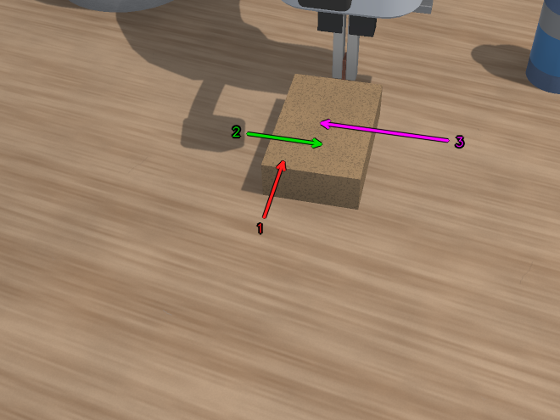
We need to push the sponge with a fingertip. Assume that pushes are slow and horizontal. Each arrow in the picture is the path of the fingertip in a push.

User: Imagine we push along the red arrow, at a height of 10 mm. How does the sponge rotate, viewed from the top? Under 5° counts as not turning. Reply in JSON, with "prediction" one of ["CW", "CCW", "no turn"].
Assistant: {"prediction": "CW"}
